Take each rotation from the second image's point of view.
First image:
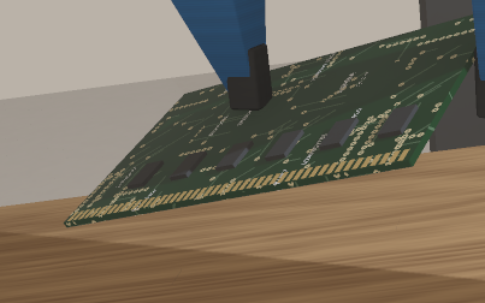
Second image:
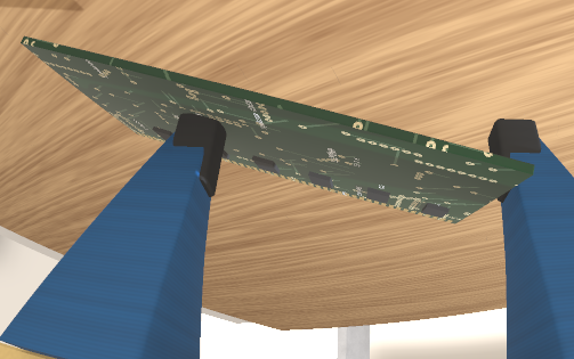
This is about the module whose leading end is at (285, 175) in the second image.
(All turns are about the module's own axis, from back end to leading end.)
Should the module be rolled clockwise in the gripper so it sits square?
no
